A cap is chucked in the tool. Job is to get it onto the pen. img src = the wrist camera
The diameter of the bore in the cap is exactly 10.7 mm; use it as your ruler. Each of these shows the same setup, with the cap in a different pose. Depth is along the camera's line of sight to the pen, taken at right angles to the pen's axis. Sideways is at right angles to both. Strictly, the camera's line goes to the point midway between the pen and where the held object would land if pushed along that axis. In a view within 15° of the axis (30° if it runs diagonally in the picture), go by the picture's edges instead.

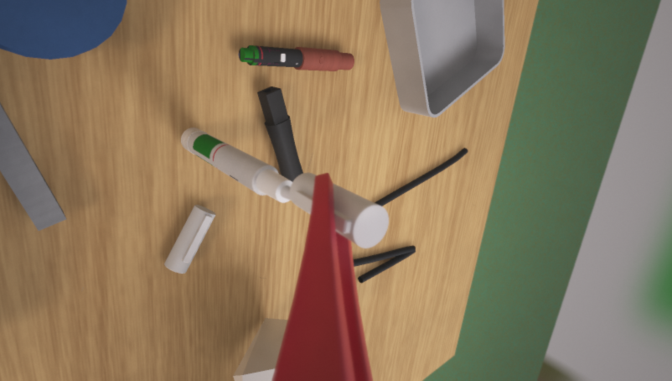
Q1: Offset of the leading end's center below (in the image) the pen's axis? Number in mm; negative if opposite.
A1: -4.1
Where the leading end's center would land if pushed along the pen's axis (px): (301, 187)

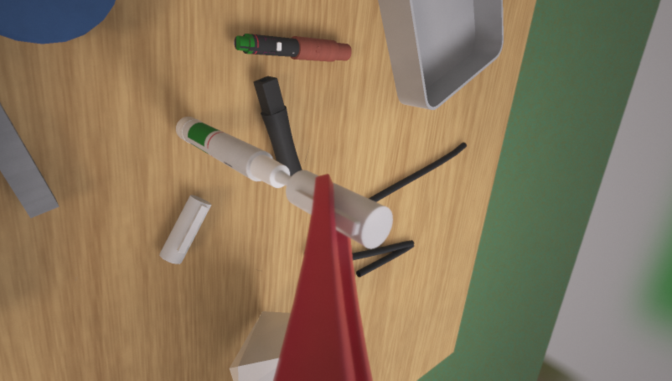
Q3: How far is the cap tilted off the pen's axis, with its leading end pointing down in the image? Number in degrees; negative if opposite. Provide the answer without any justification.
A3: 0
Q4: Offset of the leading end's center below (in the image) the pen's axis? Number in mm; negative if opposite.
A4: 0.0
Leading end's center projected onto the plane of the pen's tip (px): (294, 184)

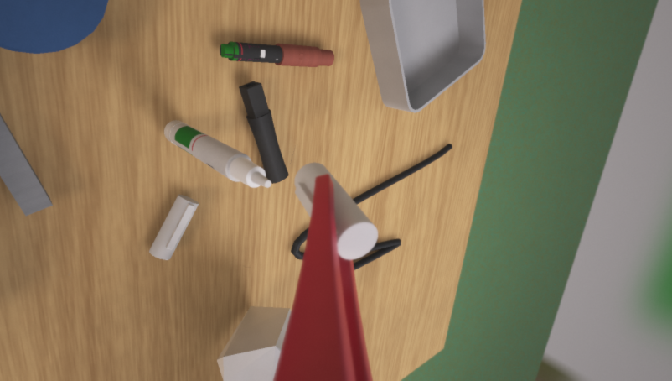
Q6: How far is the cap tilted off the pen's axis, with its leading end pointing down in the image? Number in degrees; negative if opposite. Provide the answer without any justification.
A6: -17
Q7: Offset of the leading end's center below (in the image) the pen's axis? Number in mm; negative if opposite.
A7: -9.6
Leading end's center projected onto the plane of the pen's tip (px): (280, 163)

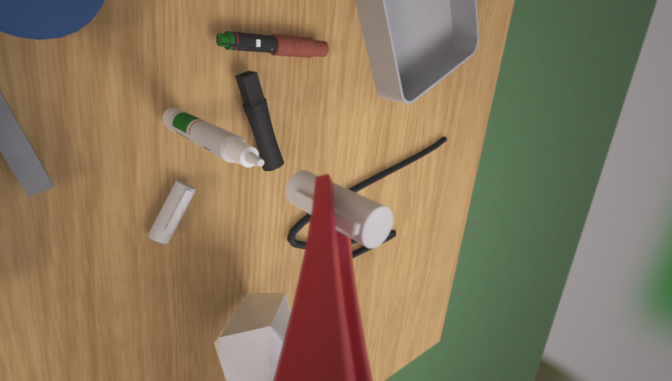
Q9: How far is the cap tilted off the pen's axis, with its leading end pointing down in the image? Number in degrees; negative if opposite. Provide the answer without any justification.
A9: 0
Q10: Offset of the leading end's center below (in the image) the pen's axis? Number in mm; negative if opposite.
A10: 1.4
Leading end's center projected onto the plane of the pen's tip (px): (258, 165)

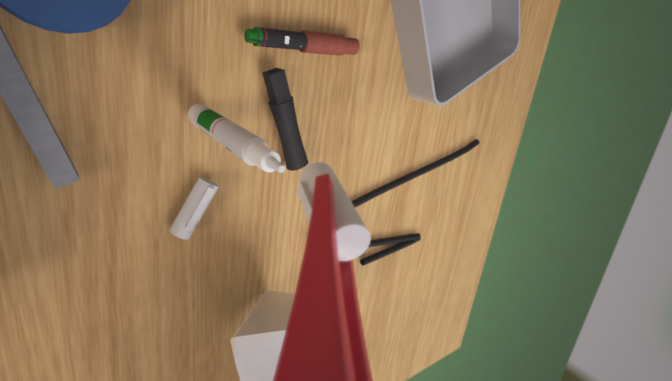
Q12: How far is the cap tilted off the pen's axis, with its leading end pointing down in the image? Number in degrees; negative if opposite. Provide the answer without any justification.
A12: -17
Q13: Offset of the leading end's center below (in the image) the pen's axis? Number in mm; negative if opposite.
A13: -4.3
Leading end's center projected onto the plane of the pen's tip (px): (290, 162)
